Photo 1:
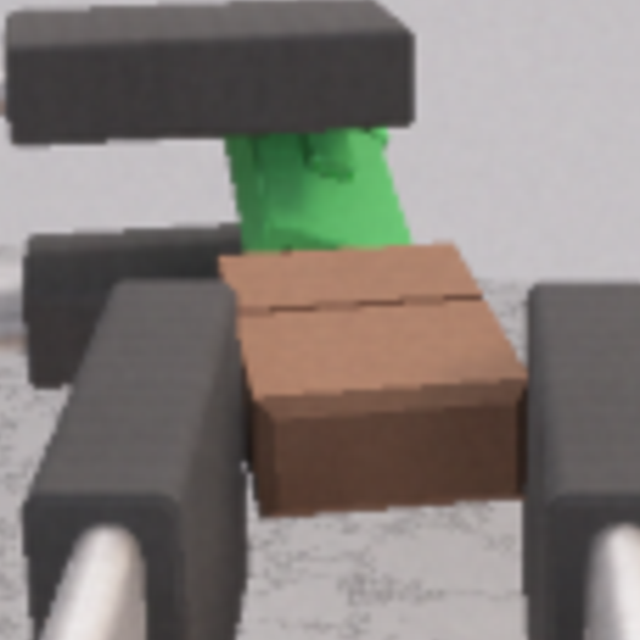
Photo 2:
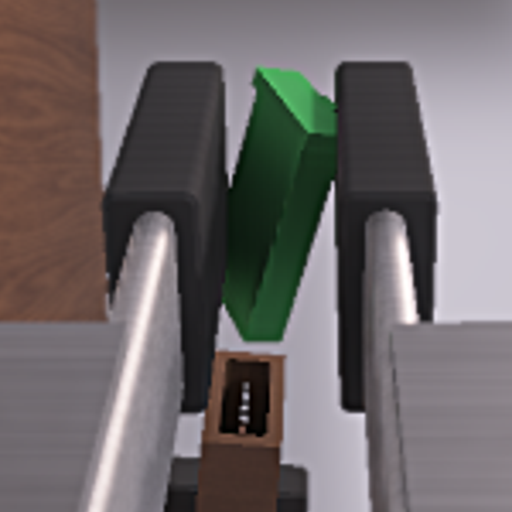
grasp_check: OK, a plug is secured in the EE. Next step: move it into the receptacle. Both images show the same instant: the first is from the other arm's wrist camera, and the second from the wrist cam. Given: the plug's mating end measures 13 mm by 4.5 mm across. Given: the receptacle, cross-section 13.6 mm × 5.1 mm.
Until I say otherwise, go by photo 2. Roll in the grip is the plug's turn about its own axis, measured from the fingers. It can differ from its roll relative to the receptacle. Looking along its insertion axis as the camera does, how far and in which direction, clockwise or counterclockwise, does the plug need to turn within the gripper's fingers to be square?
It needs to turn 23° clockwise in the fingers.

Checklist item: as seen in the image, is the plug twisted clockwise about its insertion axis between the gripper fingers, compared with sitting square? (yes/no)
No

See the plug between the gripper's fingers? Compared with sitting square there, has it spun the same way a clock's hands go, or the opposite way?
It has spun the opposite way to a clock's hands, by 23°.

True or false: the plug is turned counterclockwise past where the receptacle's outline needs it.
True

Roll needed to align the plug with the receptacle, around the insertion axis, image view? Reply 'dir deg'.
cw 23

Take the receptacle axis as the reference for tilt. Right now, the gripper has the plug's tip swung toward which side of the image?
Left

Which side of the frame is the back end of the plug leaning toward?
Right

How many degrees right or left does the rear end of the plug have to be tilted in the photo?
11° left.

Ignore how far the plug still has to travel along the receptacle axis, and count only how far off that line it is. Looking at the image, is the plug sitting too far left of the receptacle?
Yes

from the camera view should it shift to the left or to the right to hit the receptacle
to the right

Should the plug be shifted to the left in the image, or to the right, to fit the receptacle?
It should be shifted to the right.

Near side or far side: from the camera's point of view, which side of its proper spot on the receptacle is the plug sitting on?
Far side
